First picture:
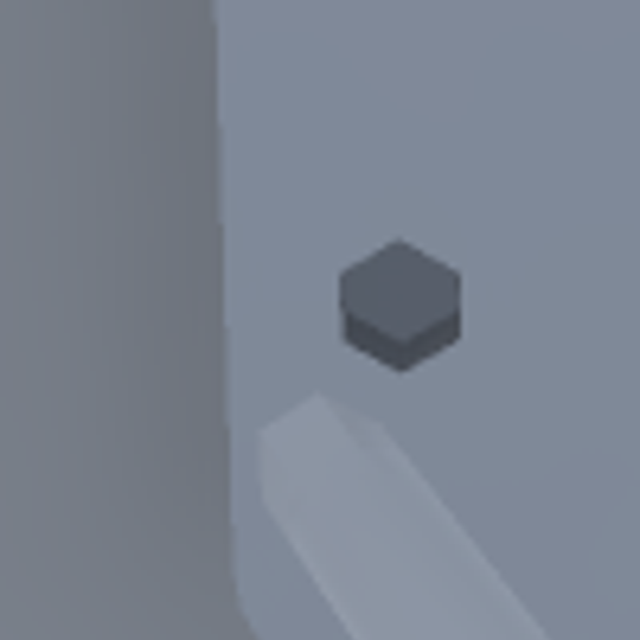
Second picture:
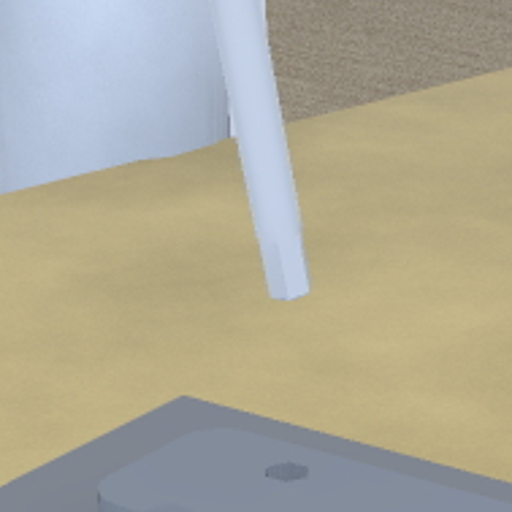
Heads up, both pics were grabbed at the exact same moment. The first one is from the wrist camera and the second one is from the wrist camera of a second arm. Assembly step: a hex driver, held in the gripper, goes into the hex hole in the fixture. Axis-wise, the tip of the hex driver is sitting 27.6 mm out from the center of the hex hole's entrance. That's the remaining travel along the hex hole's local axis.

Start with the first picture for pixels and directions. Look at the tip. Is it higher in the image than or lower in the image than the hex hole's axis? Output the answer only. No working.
Lower

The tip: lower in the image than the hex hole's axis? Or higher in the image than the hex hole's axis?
Lower

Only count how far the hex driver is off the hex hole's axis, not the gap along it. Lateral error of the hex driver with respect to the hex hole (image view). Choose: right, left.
Left

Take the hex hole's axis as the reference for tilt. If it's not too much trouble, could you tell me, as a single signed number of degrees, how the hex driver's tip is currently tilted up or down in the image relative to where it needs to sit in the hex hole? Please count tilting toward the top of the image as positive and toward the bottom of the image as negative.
+3°

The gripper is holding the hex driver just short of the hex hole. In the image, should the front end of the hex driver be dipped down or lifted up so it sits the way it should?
down

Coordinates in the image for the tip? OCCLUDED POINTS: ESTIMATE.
x=318, y=458

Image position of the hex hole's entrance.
x=400, y=306

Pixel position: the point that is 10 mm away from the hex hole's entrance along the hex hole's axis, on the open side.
x=399, y=345

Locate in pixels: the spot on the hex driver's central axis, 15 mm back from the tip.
x=383, y=548

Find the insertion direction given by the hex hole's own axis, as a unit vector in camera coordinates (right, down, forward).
[-0.09, -0.32, 0.94]

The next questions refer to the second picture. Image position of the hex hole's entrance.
x=287, y=471

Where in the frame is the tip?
x=291, y=291

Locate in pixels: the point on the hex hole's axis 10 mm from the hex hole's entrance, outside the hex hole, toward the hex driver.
x=287, y=411

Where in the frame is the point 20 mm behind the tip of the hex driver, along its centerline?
x=267, y=168

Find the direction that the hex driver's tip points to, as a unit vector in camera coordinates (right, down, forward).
[0.17, 0.79, 0.58]

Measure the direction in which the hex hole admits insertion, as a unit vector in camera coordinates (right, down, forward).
[0.01, 0.88, 0.47]

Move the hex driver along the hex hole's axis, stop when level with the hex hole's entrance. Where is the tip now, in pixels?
x=292, y=460

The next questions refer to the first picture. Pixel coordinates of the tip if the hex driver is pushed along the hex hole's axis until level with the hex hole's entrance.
x=330, y=340

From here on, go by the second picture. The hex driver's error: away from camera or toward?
Away from the camera.

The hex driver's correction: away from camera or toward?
Toward the camera.
